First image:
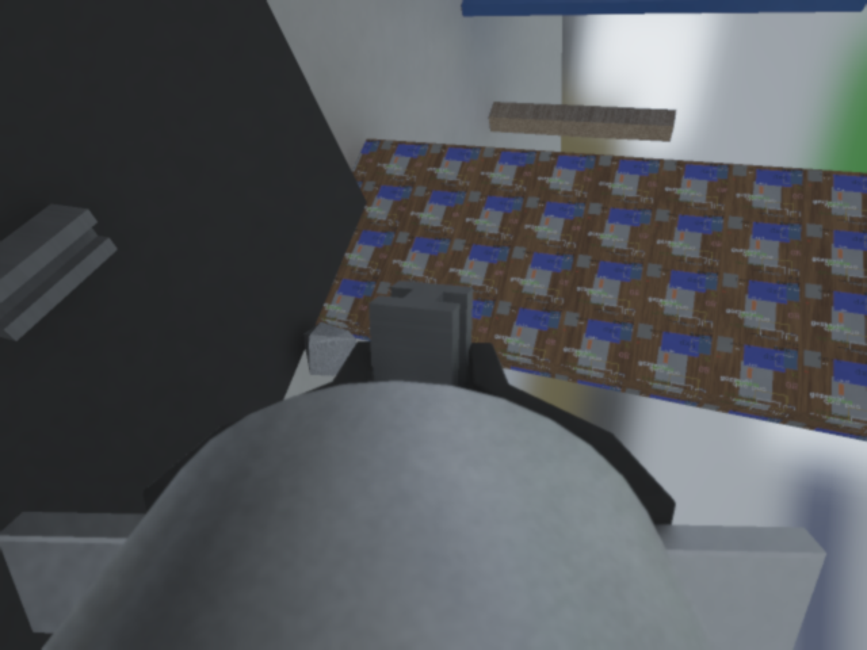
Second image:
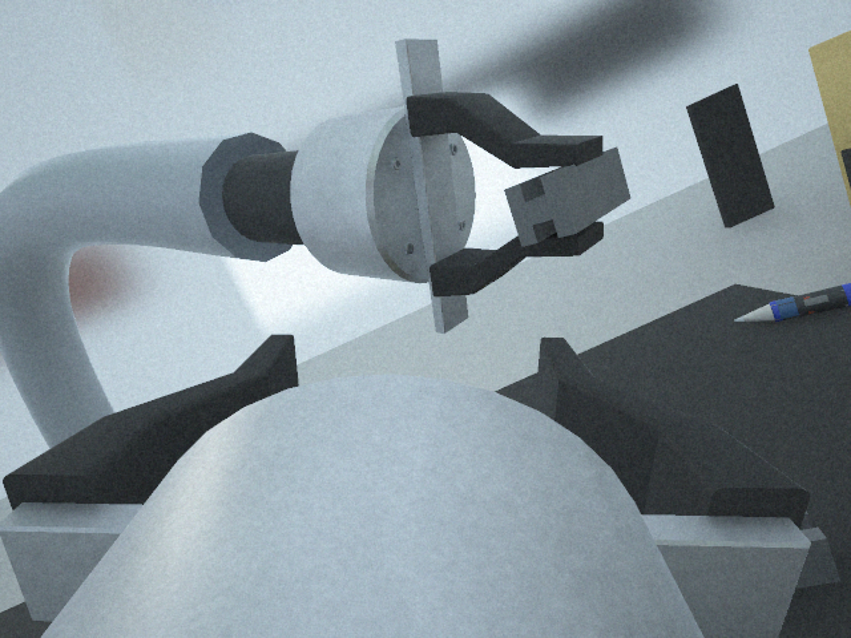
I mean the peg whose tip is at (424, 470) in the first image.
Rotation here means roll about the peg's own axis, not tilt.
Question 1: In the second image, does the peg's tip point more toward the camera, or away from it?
toward
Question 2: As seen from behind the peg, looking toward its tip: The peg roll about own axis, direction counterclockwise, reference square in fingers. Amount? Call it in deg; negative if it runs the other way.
-15
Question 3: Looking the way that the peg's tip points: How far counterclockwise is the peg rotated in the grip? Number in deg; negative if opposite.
-15
